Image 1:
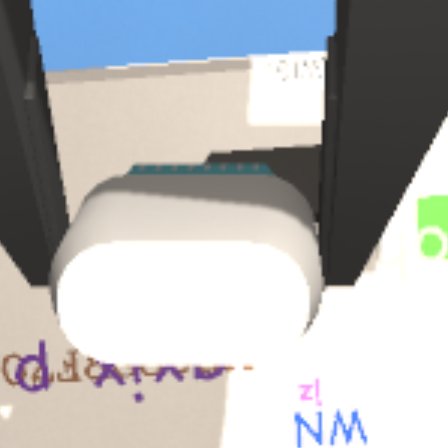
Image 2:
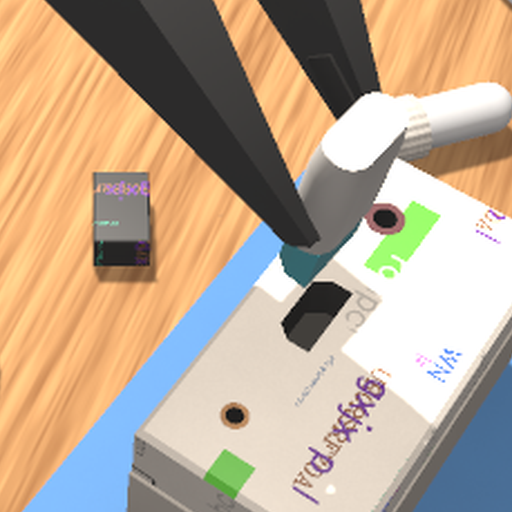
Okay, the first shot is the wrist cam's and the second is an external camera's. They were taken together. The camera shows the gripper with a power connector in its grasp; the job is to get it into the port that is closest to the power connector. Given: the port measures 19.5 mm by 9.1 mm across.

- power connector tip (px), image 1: (200, 205)
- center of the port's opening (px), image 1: (268, 187)
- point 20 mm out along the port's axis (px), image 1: (268, 197)
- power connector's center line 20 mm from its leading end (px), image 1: (193, 247)
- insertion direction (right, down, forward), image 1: [0.01, -0.27, 0.96]
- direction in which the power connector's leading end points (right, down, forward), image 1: [0.00, -0.38, 0.92]
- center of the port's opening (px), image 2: (313, 312)
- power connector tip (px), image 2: (314, 247)
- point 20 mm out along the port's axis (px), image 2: (325, 261)
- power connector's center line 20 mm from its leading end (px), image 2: (337, 194)
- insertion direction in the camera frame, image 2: [-0.01, 0.62, 0.78]
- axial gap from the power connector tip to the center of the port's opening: 32.8 mm
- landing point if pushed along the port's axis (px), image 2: (296, 332)
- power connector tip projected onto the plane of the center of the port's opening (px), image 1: (212, 187)
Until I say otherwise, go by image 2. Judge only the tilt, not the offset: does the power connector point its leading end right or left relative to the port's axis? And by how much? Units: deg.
6 deg left
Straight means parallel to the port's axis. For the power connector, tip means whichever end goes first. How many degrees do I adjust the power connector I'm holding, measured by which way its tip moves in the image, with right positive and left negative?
6°
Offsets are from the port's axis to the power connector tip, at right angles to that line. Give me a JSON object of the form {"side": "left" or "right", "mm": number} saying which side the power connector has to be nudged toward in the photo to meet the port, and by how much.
{"side": "right", "mm": 2.9}
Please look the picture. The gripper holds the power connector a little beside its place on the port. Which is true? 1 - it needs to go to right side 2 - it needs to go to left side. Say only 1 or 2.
1
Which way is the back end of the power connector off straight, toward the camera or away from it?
Toward the camera, by 2°.
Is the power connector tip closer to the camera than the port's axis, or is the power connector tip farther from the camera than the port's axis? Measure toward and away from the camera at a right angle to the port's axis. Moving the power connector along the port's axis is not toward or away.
closer
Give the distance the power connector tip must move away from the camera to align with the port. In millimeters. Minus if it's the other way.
6.2
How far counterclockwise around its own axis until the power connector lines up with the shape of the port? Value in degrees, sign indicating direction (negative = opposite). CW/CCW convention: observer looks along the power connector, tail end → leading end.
4
